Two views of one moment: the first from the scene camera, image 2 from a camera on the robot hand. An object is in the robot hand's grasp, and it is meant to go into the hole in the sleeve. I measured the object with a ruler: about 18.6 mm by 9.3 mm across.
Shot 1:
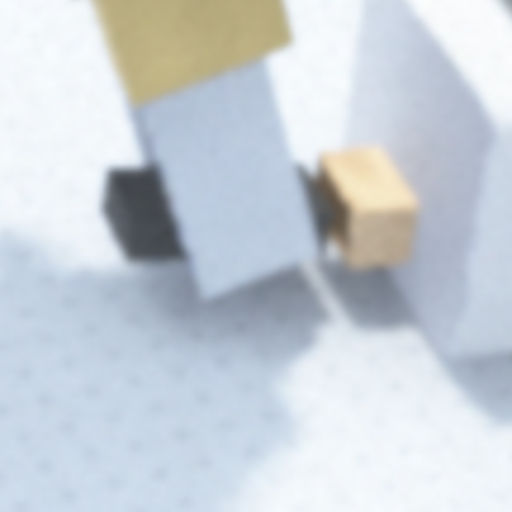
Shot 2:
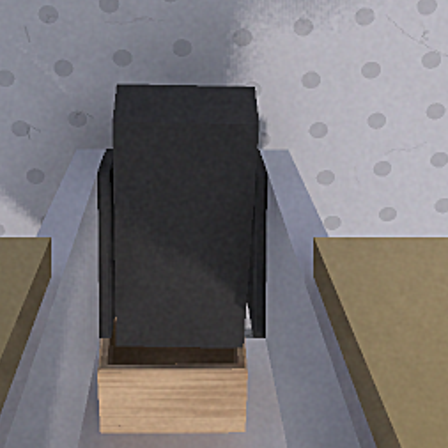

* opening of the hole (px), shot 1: (331, 209)
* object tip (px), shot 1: (314, 207)
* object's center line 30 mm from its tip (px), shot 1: (162, 213)
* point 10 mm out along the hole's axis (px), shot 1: (281, 212)
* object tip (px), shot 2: (179, 324)
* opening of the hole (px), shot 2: (172, 340)
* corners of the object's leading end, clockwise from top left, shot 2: (119, 301), (240, 303), (243, 348), (115, 346)
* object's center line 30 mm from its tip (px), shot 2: (184, 160)
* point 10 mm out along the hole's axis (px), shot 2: (172, 288)
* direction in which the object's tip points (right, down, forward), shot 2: [-0.02, 0.87, 0.50]
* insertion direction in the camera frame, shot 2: [0.00, 0.88, 0.47]
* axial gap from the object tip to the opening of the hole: 3.0 mm
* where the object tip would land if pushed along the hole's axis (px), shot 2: (179, 339)
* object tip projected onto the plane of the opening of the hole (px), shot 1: (329, 206)
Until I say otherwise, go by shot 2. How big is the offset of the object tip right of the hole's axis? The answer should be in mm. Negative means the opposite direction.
1.1
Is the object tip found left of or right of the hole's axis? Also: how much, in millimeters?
right, 1.1 mm
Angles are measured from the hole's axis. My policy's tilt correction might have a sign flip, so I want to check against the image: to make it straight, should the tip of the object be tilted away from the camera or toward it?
The tip should be tilted toward the camera.
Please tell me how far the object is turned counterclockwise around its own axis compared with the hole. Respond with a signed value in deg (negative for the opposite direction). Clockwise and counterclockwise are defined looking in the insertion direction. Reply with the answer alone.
0
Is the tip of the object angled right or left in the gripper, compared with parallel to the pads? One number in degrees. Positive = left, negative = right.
1
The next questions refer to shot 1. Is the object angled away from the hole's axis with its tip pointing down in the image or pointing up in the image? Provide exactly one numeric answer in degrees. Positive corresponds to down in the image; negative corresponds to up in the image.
2
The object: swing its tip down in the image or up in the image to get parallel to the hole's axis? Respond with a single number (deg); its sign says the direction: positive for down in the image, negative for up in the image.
-2
